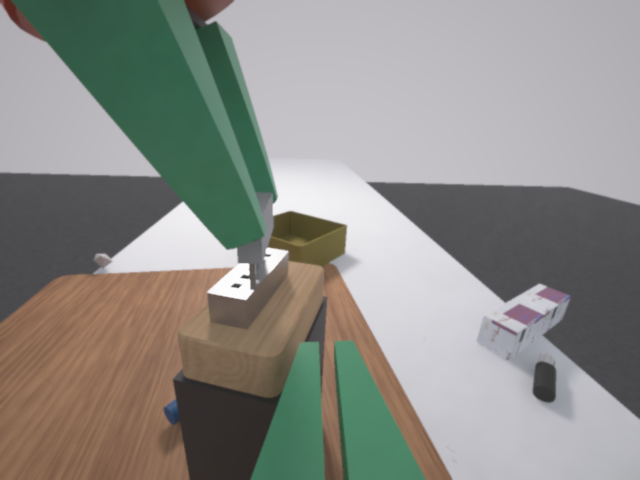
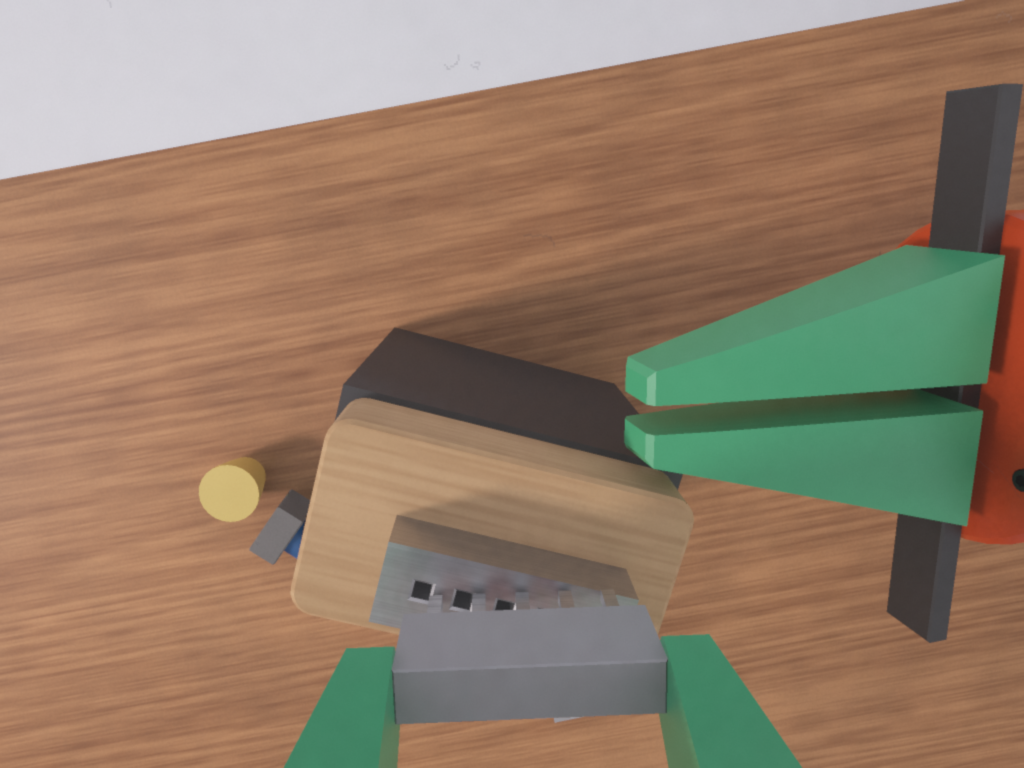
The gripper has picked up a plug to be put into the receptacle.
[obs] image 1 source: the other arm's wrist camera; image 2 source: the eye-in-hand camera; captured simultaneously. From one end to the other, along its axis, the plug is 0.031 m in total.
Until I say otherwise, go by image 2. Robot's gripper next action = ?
Twist the plug 16° clockwise, as seen from its rear end. Move the plug 3.5 mm left and 2.9 mm away from the camera. Then guide it straight in.
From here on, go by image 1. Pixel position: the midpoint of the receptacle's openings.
(253, 268)
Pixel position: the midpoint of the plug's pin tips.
(259, 270)
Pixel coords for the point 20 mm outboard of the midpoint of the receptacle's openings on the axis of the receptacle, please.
(251, 227)
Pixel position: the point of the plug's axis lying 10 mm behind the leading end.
(258, 249)
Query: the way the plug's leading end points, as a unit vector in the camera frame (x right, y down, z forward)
[-0.04, 0.93, 0.36]
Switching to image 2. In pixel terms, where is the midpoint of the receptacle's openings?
(504, 610)
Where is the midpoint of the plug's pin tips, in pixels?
(521, 597)
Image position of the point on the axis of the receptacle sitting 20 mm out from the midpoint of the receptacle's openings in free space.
(507, 669)
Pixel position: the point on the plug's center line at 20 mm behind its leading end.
(527, 654)
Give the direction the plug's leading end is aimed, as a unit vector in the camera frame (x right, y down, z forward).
[-0.03, -0.20, 0.98]
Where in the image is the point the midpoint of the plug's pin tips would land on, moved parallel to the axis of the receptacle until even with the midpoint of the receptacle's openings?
(521, 595)
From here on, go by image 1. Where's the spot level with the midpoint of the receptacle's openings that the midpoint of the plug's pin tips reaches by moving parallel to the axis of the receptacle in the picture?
(259, 272)
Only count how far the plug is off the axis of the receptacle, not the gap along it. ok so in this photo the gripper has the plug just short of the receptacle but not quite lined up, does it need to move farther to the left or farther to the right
farther to the left
